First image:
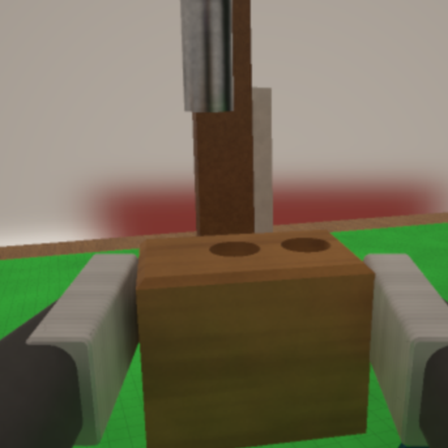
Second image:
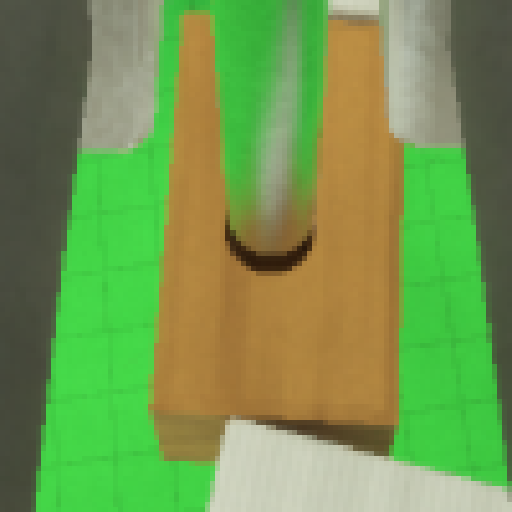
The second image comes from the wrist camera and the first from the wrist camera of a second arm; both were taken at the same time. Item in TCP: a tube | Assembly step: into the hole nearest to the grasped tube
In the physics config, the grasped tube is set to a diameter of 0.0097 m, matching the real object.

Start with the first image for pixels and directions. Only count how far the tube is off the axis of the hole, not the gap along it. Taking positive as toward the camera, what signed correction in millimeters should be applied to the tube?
-1.0 mm
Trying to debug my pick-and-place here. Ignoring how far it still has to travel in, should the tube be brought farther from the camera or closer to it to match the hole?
Farther
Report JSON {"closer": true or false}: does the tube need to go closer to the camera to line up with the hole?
{"closer": false}
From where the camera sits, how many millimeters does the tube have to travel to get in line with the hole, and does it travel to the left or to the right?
4.7 mm, to the right
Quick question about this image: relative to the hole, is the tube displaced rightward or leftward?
It's displaced leftward.
